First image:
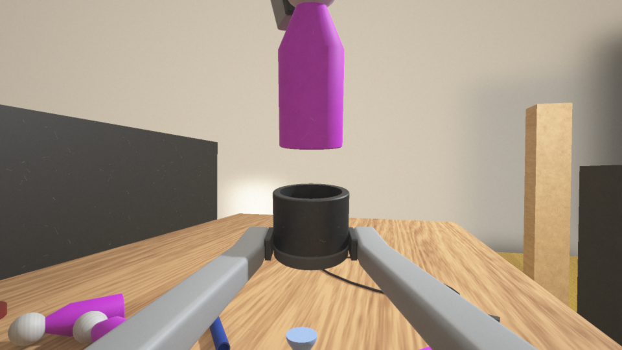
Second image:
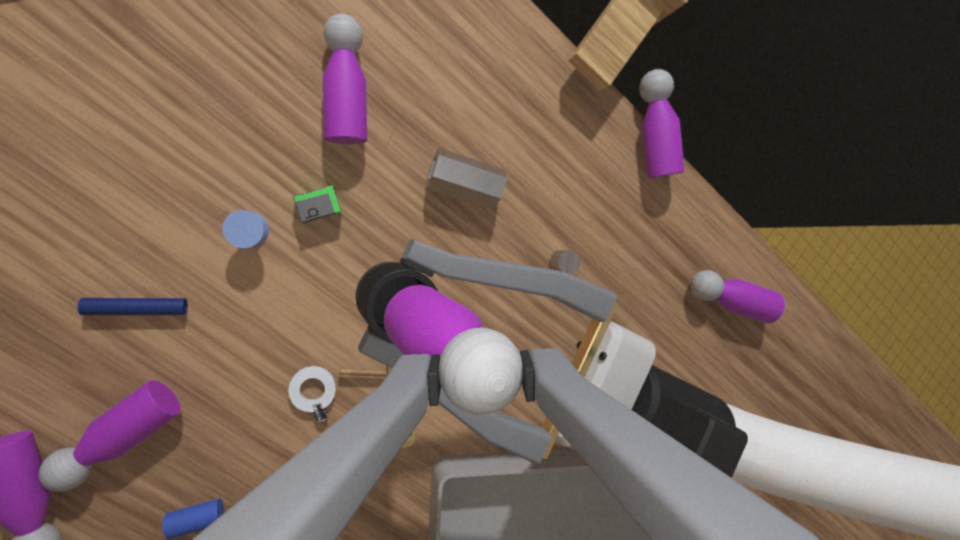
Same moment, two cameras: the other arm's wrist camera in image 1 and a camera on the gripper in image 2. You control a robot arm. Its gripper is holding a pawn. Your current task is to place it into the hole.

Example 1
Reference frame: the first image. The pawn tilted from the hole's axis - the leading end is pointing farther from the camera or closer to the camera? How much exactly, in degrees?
0 deg
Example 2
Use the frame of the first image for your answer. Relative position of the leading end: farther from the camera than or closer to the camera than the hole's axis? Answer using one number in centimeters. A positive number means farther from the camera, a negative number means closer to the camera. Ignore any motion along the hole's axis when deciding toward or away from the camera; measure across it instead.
-0.01
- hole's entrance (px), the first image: [310, 191]
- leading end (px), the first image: [310, 146]
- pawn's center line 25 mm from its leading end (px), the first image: [311, 83]
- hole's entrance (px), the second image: [404, 307]
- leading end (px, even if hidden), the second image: [416, 317]
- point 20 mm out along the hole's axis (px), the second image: [417, 318]
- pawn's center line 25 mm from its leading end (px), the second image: [436, 334]
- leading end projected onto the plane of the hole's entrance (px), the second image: [404, 307]
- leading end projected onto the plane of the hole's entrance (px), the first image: [310, 191]
